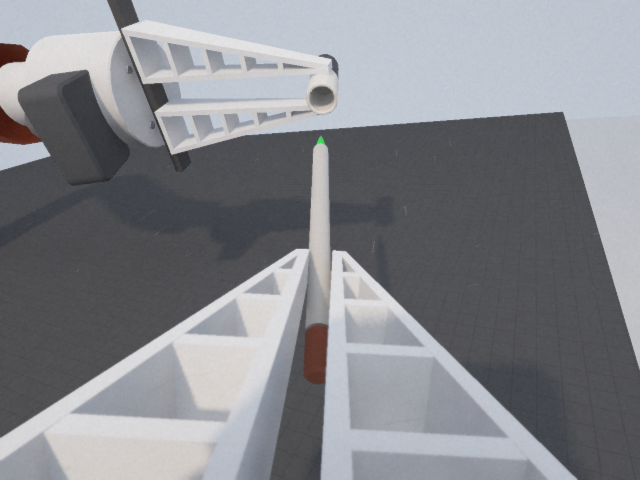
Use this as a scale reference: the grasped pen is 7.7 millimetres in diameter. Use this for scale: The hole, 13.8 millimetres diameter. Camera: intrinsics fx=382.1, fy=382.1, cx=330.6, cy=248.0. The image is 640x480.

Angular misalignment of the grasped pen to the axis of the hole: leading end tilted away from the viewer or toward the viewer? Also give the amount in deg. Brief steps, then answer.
If it were straight, the grasped pen would be seen about 26° from end-on
It's seen about 24° from end-on
Its back end leans 26 - 24 = 2° toward the viewer, so its leading end points away from the viewer
Final answer: Away, 2 degrees
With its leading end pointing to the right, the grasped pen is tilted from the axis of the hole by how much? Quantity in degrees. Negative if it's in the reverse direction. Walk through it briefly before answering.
Leading end at [320, 135]
50 mm back along its center line: [320, 182]
If it were straight, that would be at [316, 185]
The difference has a component of 3.7 px to the right
At about 2.2 px/mm, that's 3.7 / 2.2 = 1.7 mm
Its back end leans asin(1.7 / 50) = 2° that way, so its leading end points to the left
Final answer: -2
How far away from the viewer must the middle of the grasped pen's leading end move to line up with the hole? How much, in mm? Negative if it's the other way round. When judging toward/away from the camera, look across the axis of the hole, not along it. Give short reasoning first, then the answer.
Leading end at [320, 135], hole at [322, 99]
Gap along the axis ≈ 10.6 mm
Pushed straight in, it lands at [321, 127]
Its miss has a component of 27.8 px away from the viewer
Scale that way ≈ 1.74 px/mm
Offset = 27.8 / 1.74 = 16.0 mm
Final answer: -16.0
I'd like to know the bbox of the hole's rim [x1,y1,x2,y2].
[309, 86, 334, 111]
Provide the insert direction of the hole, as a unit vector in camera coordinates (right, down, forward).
[0.02, -0.67, 0.74]
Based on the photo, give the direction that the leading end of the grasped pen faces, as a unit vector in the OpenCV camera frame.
[-0.02, -0.64, 0.76]
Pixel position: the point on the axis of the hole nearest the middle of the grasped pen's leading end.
[321, 107]
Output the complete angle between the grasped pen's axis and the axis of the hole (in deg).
3 degrees
